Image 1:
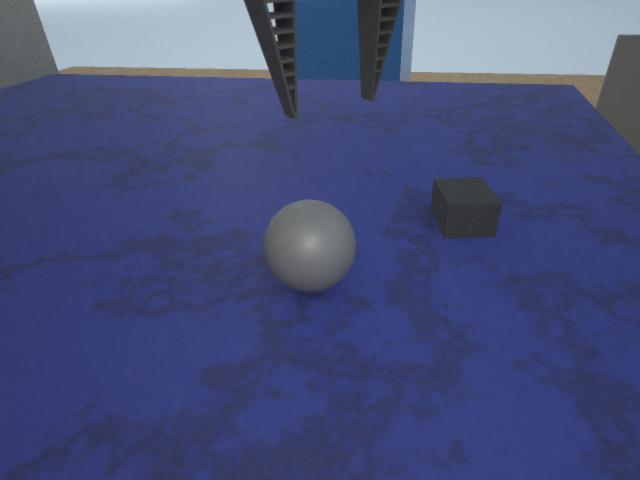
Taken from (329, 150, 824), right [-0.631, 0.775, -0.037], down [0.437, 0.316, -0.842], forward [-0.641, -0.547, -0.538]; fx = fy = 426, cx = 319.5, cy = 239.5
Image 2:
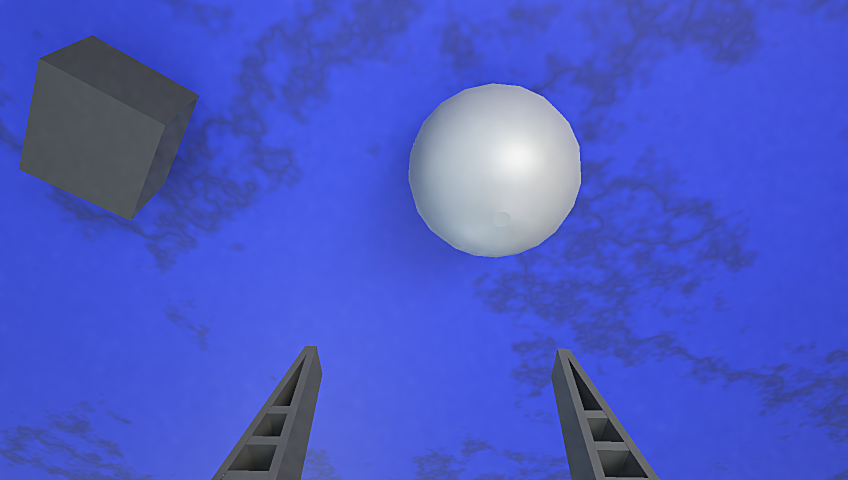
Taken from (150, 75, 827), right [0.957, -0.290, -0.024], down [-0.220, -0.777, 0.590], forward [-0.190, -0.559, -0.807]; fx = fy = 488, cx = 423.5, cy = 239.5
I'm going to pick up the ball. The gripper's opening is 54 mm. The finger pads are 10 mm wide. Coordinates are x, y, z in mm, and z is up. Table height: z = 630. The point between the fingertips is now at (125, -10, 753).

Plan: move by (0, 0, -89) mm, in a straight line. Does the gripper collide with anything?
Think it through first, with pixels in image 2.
Path of the gripper's tip: (436, 361) to (437, 175)
Height above the table: 123 mm to 34 mm
After 61 mm, a finger hits the ball at (519, 216).
Answer: Yes
